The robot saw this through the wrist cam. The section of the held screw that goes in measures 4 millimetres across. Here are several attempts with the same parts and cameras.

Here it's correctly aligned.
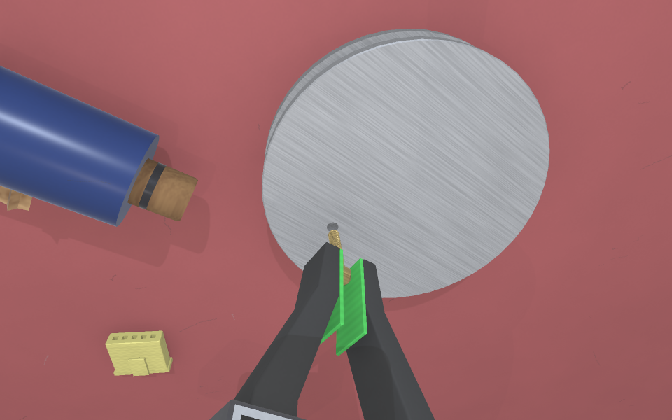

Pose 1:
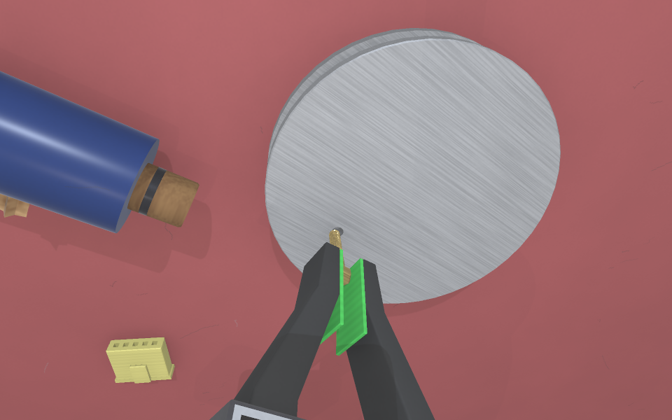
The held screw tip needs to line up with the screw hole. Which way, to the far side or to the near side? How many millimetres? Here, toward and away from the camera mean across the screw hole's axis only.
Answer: 0.5 mm to the near side
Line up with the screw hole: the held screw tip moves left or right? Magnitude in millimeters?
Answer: 1.2 mm right
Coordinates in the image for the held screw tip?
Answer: x=334, y=234
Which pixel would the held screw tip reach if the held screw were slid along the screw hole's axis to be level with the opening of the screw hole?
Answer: x=334, y=233

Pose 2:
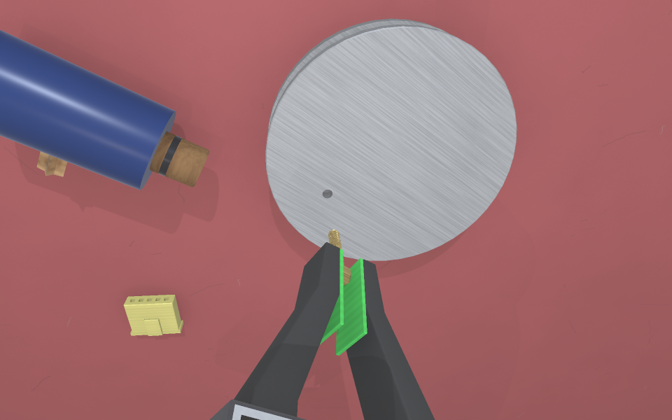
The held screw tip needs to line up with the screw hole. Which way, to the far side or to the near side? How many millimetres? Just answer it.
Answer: 0.0 mm
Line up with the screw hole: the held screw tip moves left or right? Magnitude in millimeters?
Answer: 0.0 mm
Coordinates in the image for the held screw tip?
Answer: x=333, y=233
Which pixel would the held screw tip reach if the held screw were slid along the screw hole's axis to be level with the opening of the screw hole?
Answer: x=327, y=193
